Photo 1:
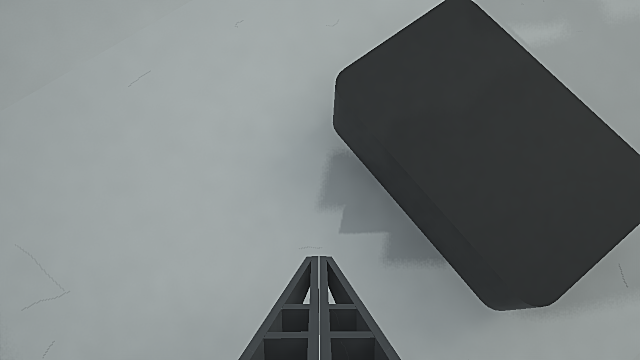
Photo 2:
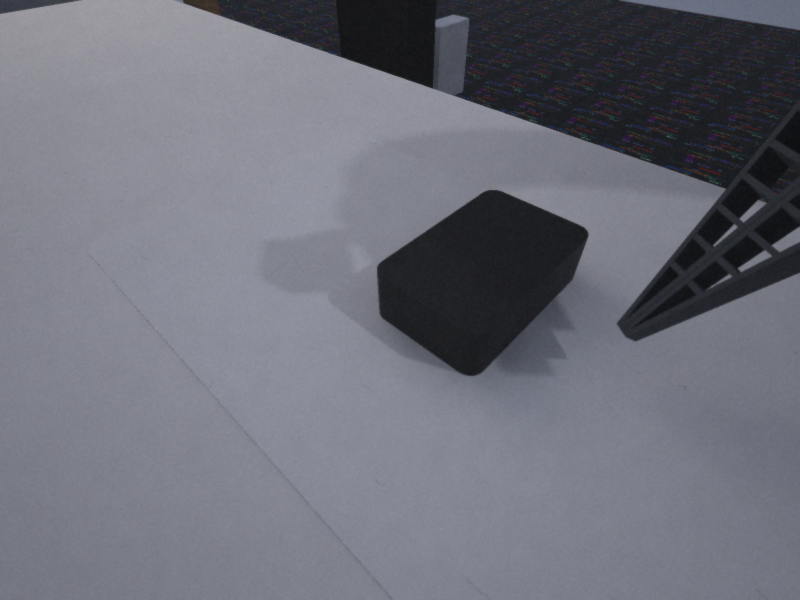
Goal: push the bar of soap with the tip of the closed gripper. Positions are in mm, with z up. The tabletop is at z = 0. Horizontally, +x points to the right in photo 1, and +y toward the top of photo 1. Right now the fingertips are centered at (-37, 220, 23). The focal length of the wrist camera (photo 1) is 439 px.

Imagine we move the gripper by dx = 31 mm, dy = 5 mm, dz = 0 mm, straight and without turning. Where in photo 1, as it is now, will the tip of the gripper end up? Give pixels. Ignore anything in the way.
(425, 249)

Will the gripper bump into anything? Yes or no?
No
